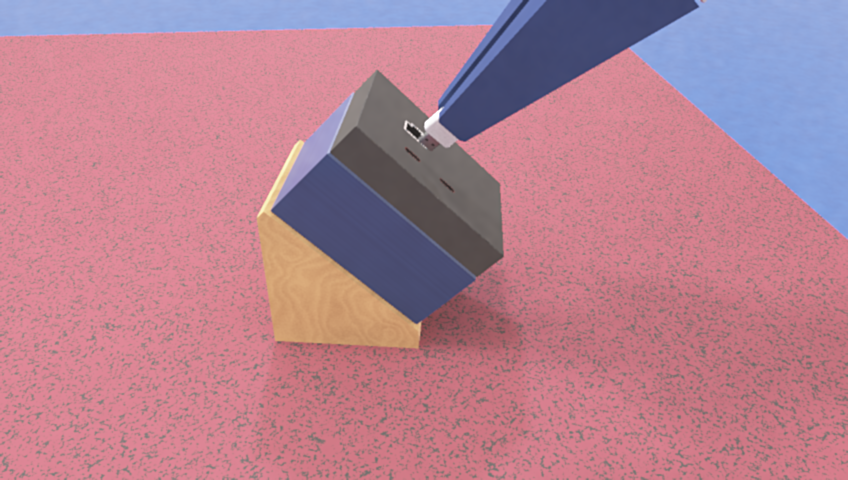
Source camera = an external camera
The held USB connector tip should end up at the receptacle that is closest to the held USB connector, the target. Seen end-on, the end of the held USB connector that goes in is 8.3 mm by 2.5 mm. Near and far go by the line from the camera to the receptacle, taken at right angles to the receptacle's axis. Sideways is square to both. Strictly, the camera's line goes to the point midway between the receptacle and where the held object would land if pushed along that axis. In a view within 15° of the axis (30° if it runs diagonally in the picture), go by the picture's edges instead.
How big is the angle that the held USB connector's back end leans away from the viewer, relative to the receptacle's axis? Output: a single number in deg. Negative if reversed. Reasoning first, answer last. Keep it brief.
If it were straight, the held USB connector would be seen about 69° from end-on
It's seen about 62° from end-on
Its back end leans 69 - 62 = 7° toward the viewer, so its tip points away from the viewer
So: -7
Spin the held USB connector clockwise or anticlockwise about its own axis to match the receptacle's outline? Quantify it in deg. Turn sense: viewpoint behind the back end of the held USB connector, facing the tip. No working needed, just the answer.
6° clockwise
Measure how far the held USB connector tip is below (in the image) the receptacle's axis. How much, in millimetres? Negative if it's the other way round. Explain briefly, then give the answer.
Tip at [424, 145], receptacle at [412, 154]
Gap along the axis ≈ 6.6 mm
Pushed straight in, it lands at [414, 154]
Its miss has a component of 1.3 px toward the bottom of the picture
Scale that way ≈ 2.33 px/mm
Offset = 1.3 / 2.33 = 0.6 mm
So: 0.6
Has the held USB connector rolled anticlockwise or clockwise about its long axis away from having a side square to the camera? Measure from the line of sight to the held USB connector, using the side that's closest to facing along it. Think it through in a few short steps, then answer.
Across its tip, its midline runs from [417, 139] to [431, 150]
Square to the camera, that would run from [418, 137] to [430, 152]
So it's rolled about 23° anticlockwise
So: Anticlockwise
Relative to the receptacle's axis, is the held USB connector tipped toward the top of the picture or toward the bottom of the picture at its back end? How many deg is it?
2° down
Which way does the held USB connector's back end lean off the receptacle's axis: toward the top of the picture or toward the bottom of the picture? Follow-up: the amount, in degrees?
2° down
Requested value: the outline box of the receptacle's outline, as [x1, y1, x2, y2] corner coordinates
[405, 147, 419, 161]
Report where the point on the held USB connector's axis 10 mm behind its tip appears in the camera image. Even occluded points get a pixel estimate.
[441, 131]
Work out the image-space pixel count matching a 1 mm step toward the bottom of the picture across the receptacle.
2.3
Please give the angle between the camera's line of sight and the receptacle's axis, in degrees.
68
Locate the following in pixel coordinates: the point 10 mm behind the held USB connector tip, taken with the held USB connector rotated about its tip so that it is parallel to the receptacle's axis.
[441, 130]
